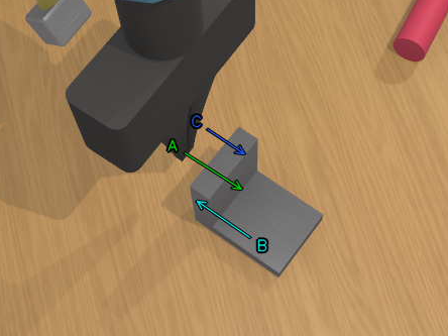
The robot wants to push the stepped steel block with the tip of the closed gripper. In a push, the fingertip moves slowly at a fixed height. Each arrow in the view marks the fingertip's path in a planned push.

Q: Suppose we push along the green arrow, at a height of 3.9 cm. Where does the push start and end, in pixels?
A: From [184, 153] to [241, 188]

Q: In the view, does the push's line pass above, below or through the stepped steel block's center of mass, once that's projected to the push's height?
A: Through it

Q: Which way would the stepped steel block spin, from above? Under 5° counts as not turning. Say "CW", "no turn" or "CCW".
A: no turn
